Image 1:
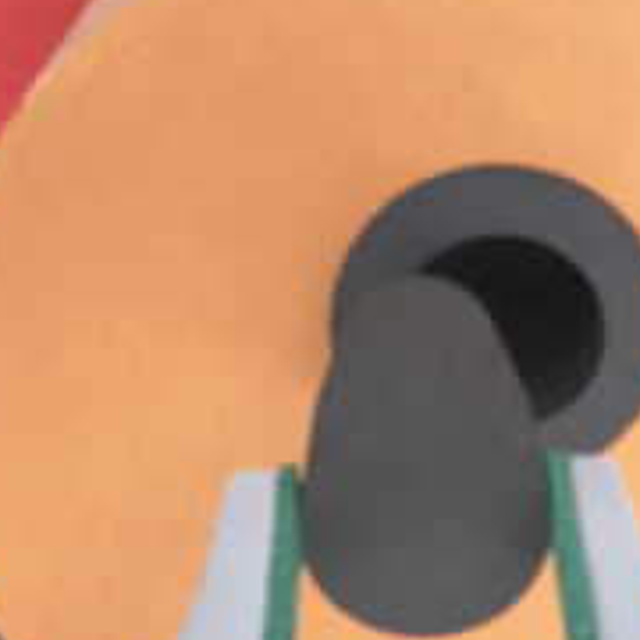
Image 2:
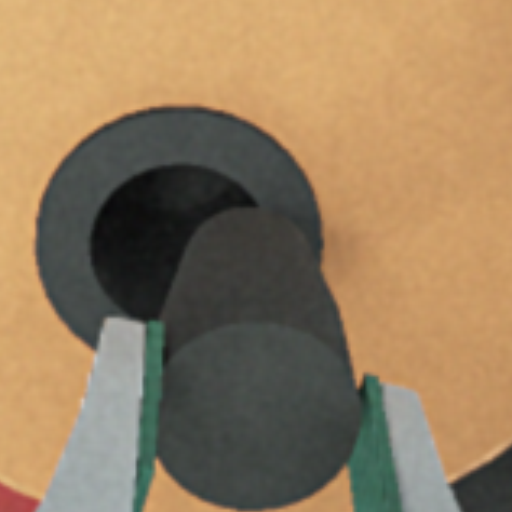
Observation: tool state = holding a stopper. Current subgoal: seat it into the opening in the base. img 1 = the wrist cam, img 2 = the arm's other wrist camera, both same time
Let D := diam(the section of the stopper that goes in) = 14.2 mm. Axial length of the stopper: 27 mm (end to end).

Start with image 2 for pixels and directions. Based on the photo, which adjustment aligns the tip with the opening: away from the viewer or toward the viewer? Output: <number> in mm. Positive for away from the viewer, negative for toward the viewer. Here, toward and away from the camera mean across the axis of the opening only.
-2
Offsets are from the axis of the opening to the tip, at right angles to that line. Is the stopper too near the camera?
No
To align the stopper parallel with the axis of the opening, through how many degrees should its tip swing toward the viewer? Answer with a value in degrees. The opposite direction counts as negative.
1
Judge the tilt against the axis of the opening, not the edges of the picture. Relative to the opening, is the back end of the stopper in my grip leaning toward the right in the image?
No
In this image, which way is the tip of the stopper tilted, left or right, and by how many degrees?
Right, 2 degrees
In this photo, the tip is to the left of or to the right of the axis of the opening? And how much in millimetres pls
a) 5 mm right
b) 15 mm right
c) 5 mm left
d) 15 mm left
a
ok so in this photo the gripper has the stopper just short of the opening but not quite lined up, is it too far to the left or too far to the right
too far to the right
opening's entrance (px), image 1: (499, 333)
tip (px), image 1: (418, 348)
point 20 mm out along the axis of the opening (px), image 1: (501, 459)
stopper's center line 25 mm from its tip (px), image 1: (425, 513)
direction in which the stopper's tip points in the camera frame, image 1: [-0.08, -0.41, 0.91]
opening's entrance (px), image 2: (180, 248)
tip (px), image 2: (248, 266)
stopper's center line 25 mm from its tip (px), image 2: (254, 406)
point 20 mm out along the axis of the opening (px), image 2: (187, 356)
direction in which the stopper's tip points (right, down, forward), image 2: [-0.08, -0.41, 0.91]
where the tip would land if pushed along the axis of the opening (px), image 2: (247, 260)
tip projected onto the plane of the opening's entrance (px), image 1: (418, 340)
